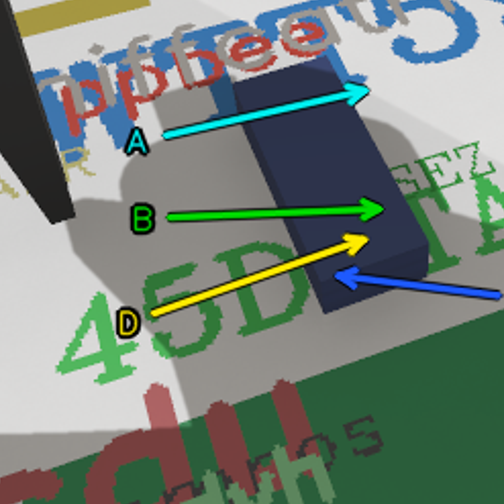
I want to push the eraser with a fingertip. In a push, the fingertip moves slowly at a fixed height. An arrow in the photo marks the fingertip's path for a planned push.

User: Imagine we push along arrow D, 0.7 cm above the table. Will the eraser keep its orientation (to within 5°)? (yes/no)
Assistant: no
